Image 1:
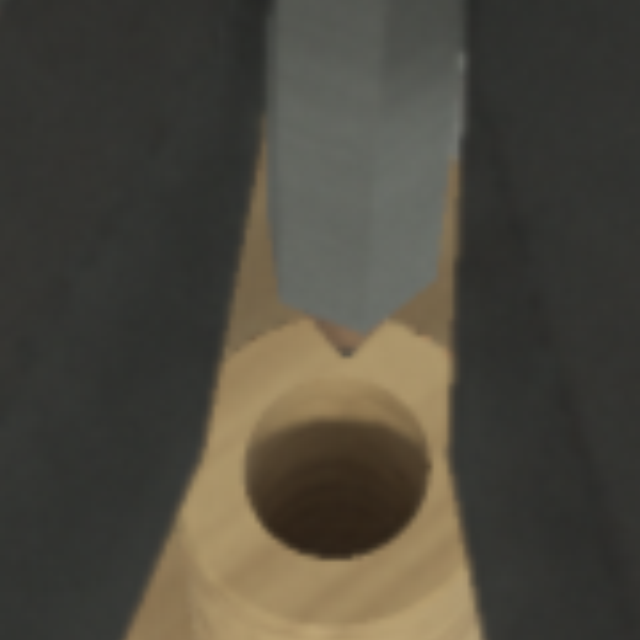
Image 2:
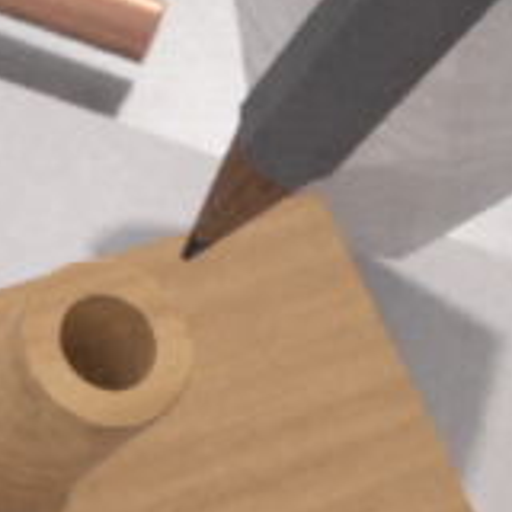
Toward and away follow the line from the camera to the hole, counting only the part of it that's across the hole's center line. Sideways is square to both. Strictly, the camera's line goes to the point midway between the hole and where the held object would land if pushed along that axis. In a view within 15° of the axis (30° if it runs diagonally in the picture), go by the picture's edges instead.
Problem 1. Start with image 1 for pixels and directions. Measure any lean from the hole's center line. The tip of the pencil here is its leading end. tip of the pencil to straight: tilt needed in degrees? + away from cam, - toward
-4°
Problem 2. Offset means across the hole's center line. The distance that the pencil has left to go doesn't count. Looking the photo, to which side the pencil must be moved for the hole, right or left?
Left
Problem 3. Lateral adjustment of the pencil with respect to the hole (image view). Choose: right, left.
Left
